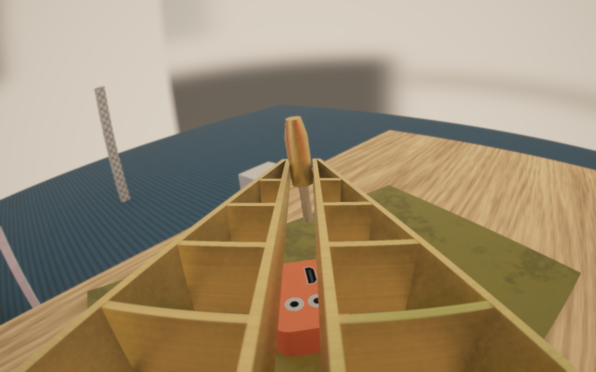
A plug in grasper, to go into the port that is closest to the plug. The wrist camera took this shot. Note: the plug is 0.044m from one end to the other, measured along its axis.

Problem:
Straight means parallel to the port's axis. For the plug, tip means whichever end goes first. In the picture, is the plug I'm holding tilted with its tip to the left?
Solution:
No
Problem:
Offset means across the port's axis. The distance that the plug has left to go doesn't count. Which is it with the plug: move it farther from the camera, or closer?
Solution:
Move it farther from the camera, 3.4 mm.
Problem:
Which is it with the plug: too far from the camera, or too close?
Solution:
Too close to the camera, 3.4 mm.
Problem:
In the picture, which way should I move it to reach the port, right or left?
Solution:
right
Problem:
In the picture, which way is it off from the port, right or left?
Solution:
left
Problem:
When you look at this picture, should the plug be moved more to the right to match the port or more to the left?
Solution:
right
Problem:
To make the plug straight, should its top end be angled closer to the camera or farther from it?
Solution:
It should be angled farther from the camera.
